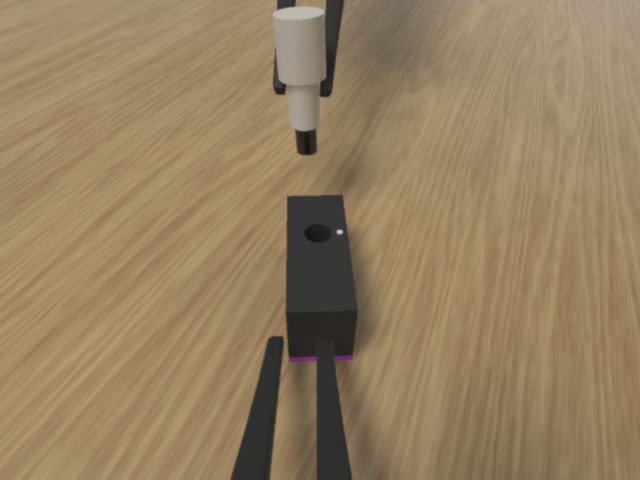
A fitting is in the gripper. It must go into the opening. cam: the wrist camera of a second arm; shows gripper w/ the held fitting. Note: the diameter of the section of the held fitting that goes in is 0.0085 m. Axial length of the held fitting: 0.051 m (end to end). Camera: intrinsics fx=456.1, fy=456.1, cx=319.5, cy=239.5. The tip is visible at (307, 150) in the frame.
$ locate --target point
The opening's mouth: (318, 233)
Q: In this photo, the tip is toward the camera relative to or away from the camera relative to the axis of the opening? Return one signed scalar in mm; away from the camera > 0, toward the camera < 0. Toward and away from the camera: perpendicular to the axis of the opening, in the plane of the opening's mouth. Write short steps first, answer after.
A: Tip at (307, 150), opening at (318, 233)
Gap along the axis ≈ 7.2 mm
Pushed straight in, it lands at (307, 165)
Its miss has a component of 66.9 px away from the camera
Scale that way ≈ 1.61 px/mm
Offset = 66.9 / 1.61 = 41.6 mm
=> 41.6

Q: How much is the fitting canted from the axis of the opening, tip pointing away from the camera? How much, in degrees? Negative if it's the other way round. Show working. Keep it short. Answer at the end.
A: If it were straight, the fitting would be seen about 58° from end-on
It's seen about 62° from end-on
Its top leans 62 - 58 = 4° away from the camera, so its tip points toward the camera
=> -4

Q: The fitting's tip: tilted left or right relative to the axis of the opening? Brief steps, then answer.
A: Tip at (307, 150)
50 mm back along its center line: (298, 17)
If it were straight, that would be at (306, 20)
The difference has a component of 7.5 px left
At about 3.0 px/mm, that's 7.5 / 3.0 = 2.5 mm
Its top leans asin(2.5 / 50) = 3° that way, so its tip points right
=> Right

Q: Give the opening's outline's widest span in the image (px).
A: 28 px

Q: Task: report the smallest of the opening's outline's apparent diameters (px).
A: 19 px

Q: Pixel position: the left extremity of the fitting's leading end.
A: (297, 151)

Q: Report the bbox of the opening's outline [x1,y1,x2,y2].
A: [304, 224, 331, 242]

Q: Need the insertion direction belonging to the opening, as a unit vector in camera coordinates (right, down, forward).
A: [-0.01, 0.73, 0.69]

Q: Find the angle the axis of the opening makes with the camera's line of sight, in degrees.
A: 47 deg

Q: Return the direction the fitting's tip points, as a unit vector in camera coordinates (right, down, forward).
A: [0.04, 0.77, 0.63]

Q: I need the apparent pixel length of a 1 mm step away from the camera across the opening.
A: 1.9

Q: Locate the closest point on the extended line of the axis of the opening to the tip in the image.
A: (318, 217)
